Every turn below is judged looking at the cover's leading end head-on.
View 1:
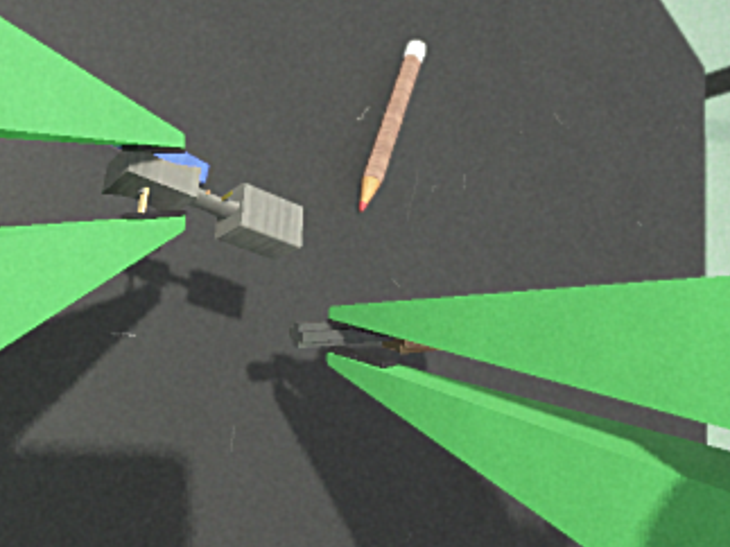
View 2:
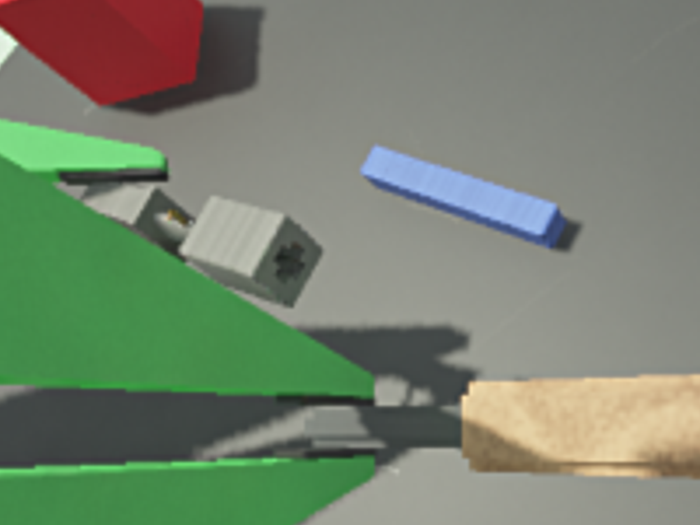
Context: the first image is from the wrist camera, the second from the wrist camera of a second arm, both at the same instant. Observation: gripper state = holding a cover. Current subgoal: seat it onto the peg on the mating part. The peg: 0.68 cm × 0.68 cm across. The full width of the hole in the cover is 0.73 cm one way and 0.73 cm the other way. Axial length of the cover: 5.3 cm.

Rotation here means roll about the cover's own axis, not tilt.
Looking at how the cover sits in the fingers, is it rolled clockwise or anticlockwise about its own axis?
clockwise
